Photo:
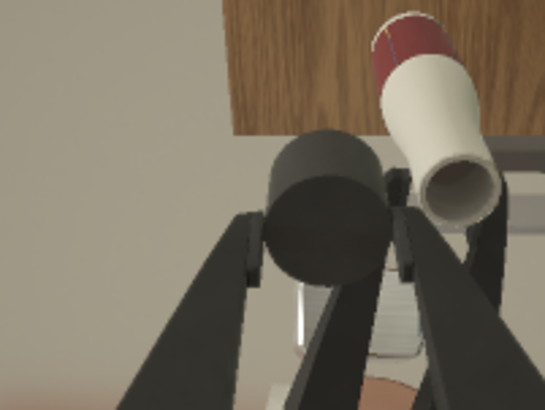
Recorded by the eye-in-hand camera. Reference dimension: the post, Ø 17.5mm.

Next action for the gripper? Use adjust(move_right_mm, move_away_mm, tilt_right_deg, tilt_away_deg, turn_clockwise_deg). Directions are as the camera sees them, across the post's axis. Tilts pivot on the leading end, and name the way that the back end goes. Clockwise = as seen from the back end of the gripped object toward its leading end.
adjust(26.4, 10.6, 0, 0, 0)
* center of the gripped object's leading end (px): (326, 182)
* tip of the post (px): (459, 191)
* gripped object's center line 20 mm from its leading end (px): (328, 230)
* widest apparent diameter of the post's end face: 86 px
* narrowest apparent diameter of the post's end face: 73 px
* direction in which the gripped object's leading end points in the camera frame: [0.04, -0.53, 0.85]
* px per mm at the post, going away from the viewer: 4.2
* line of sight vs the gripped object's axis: 26 degrees
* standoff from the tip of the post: 4.0 mm
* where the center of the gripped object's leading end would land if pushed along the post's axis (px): (326, 173)
